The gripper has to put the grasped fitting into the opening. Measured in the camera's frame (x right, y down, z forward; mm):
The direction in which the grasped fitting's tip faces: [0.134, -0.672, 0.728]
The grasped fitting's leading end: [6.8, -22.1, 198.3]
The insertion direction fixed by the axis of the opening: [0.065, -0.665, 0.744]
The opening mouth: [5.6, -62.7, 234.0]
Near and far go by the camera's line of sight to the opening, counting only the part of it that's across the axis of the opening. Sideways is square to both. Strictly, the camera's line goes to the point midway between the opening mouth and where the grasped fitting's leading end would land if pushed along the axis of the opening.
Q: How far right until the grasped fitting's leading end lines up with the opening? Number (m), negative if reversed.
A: -0.0050

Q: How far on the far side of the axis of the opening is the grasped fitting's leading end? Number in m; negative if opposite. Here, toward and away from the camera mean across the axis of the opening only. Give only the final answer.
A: +0.0062

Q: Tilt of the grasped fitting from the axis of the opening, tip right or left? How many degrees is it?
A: 4 degrees right

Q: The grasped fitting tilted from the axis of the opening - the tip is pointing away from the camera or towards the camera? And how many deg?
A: 1 degree towards
